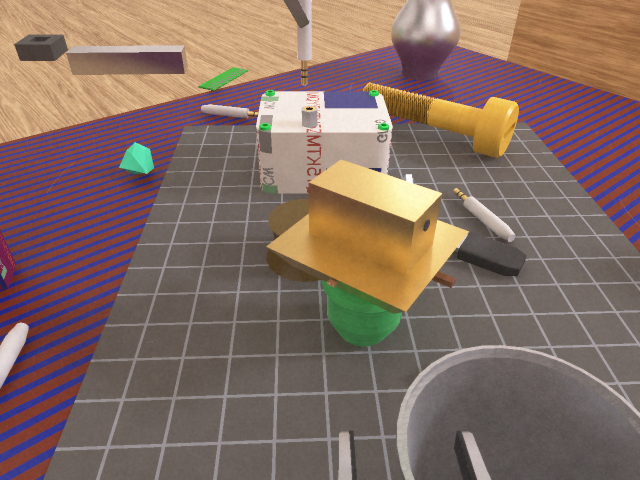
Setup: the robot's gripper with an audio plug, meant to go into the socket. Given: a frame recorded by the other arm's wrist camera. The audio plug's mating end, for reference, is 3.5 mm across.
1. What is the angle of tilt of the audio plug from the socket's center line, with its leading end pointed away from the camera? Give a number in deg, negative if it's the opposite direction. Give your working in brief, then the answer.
If it were straight, the audio plug would be seen about 70° from end-on
It's seen about 73° from end-on
Its top leans 73 - 70 = 3° farther from the camera, so its leading end points closer to the camera
So: -3
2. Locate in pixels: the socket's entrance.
(309, 108)
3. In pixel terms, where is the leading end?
(304, 84)
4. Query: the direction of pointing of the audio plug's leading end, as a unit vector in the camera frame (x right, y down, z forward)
[-0.02, 0.83, 0.56]
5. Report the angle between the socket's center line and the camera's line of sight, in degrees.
67
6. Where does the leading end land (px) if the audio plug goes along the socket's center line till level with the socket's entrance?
(304, 108)
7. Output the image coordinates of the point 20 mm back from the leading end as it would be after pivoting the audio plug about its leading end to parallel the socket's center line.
(303, 47)
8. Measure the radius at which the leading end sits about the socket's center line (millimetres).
2.8
